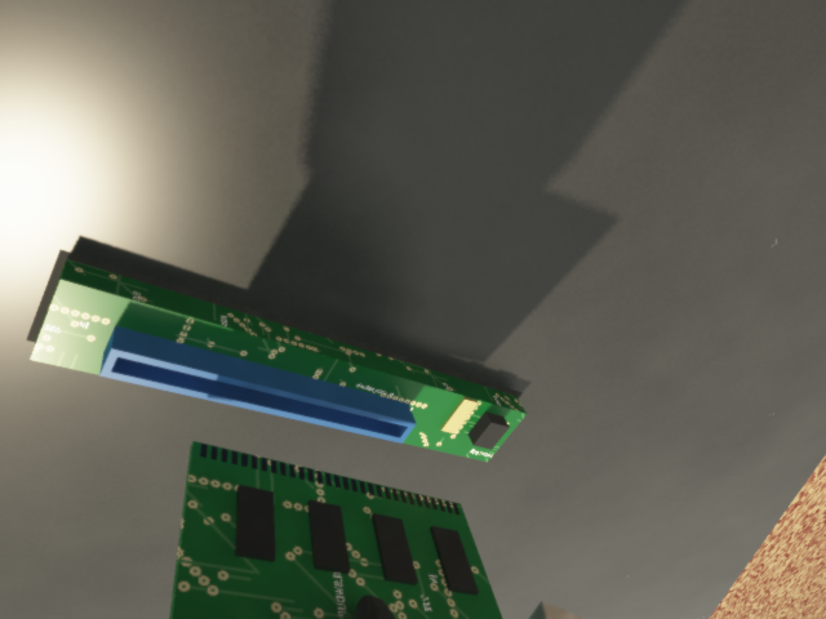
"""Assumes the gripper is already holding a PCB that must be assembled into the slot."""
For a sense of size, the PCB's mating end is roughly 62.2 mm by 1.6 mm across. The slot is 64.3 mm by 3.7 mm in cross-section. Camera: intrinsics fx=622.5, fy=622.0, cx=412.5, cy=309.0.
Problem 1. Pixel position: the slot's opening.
[277, 402]

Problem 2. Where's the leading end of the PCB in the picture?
[338, 477]

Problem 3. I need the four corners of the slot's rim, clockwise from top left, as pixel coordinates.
[117, 356], [408, 426], [400, 437], [110, 371]

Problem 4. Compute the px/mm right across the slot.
5.0

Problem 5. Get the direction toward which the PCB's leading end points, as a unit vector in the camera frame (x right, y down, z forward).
[-0.21, -0.50, 0.84]

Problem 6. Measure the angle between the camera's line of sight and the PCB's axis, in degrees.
46

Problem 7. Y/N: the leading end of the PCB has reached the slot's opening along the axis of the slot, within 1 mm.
no

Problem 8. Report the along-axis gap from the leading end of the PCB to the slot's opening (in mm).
10

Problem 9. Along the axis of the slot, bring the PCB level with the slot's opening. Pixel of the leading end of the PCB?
[329, 441]

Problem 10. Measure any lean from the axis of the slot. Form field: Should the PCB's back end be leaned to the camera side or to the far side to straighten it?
The back end should be leaned 5° to the far side.

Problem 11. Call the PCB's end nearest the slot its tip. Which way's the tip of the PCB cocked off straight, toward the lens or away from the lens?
Away

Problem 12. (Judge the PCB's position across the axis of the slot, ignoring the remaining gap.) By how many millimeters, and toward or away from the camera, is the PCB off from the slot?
15 mm away from the camera.

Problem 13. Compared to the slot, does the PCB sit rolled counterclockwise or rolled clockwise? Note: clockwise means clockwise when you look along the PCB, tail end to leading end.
counterclockwise

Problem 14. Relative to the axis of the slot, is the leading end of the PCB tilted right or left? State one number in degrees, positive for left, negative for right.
-4

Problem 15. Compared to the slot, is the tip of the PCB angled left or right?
Right.
